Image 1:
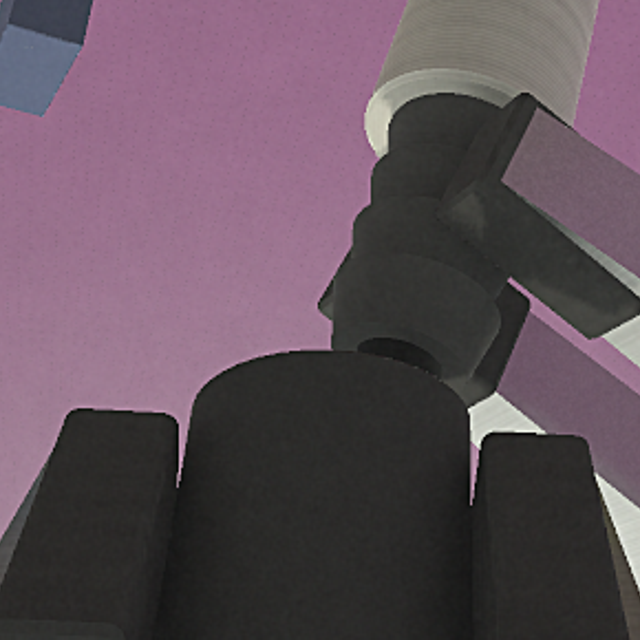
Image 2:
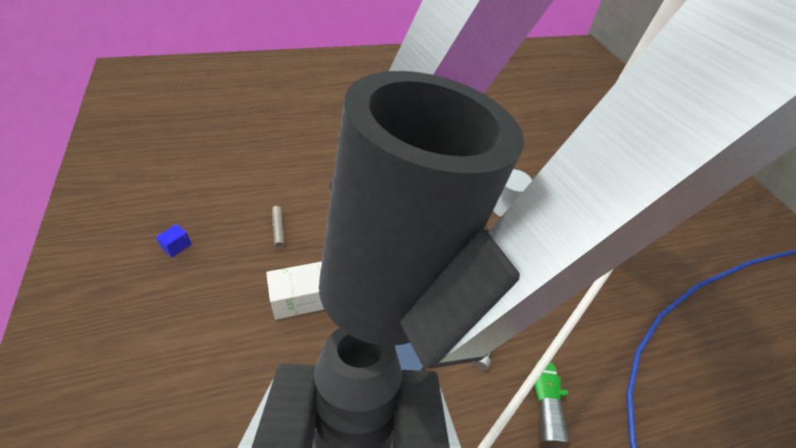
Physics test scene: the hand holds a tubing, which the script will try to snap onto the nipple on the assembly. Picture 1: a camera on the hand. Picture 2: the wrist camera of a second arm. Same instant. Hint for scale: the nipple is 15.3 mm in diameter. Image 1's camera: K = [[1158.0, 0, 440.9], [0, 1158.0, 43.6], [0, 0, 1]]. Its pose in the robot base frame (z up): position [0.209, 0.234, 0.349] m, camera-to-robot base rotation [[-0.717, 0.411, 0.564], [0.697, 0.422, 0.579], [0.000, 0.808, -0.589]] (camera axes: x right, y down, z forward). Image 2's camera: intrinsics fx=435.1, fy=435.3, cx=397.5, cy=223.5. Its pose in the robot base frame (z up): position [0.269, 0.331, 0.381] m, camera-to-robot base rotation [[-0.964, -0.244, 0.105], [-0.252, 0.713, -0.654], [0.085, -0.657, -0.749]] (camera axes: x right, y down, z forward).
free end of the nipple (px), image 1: [398, 363]
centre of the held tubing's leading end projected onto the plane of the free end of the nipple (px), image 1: [363, 321]
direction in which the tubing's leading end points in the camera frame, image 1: [0.01, -0.71, 0.70]
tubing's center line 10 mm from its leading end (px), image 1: [321, 552]
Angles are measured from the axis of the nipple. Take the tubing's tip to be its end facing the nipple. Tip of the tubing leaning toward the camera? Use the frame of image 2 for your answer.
No
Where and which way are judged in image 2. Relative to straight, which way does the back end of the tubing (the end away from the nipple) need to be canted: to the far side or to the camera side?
Far side
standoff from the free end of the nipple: 8.7 mm
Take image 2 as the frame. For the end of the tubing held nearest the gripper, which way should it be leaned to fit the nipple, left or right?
left
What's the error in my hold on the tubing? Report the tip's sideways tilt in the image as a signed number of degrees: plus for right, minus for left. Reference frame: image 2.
-7°
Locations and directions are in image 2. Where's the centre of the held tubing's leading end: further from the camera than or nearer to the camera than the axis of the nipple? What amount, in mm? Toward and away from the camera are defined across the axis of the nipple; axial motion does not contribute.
5.3 mm further
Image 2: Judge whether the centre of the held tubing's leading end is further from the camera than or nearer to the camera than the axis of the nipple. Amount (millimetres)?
5.3 mm further
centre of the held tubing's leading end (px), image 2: [382, 289]
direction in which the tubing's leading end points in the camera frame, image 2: [-0.21, 0.71, 0.68]
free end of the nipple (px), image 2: [360, 349]
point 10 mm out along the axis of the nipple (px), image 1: [366, 474]
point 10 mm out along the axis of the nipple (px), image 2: [363, 304]
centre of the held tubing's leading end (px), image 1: [332, 418]
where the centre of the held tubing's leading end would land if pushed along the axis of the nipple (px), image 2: [378, 326]
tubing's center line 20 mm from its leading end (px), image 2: [409, 200]
